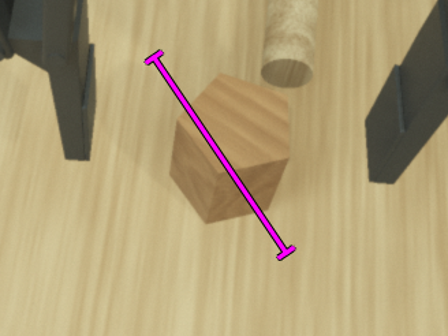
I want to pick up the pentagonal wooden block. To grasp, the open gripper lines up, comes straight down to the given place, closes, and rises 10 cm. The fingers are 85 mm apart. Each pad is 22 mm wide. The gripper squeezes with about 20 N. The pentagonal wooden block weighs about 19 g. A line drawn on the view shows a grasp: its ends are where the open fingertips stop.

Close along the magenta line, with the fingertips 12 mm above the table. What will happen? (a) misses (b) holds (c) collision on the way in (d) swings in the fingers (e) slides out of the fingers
b
